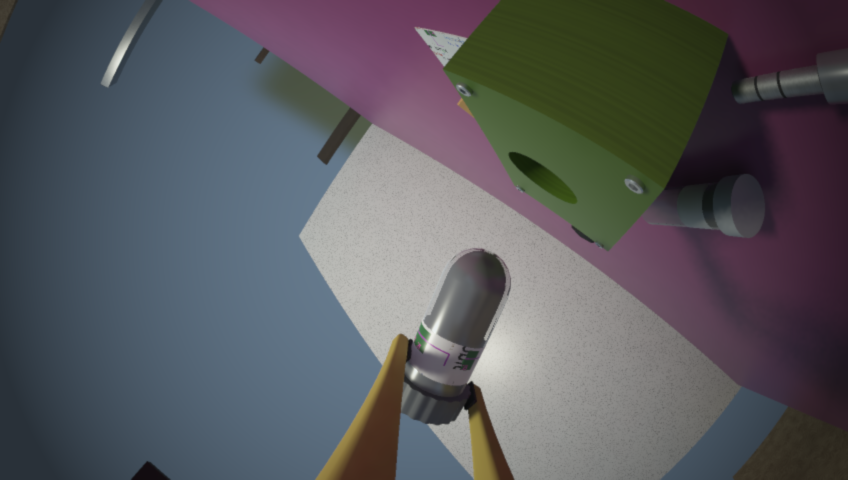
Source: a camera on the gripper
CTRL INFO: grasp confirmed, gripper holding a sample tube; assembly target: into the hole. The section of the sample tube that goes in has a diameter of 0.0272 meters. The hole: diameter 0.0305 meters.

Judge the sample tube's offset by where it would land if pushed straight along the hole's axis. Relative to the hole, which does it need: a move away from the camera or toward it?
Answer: toward
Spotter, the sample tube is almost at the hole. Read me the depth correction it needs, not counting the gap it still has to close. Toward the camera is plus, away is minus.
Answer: +6.5 mm
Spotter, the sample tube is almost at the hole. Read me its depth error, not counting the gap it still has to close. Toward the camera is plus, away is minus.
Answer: -6.5 mm
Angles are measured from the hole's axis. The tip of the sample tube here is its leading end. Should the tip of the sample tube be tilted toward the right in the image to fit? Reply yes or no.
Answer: yes
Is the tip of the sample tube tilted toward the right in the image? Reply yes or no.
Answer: no
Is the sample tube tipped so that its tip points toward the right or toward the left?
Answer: Its tip points toward the left.
